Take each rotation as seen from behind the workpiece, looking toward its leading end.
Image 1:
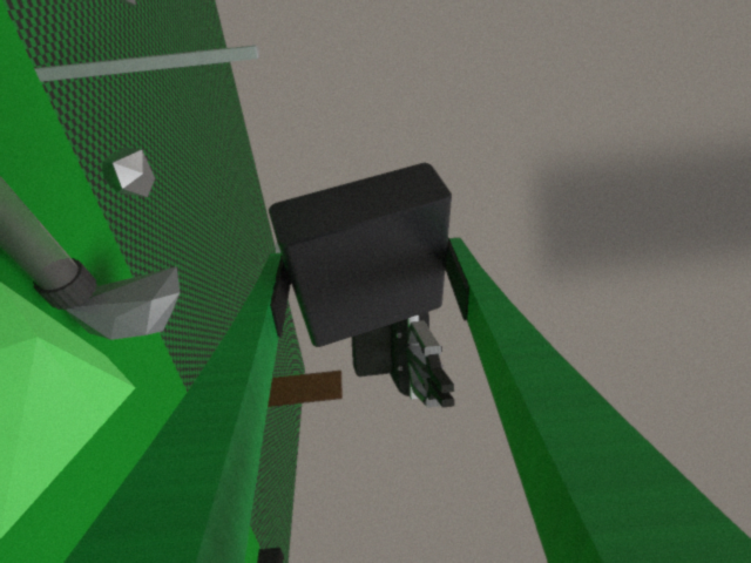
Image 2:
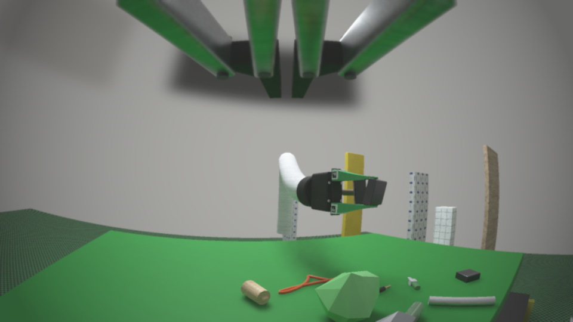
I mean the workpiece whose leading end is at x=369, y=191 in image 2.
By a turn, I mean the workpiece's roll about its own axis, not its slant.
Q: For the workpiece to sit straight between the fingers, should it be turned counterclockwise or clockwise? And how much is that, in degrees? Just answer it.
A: Clockwise, 15°

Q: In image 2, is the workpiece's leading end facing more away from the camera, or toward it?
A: Toward

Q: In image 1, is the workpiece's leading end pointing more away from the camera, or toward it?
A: Away

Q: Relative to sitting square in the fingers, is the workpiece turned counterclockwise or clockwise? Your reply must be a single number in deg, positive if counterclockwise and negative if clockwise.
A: 15
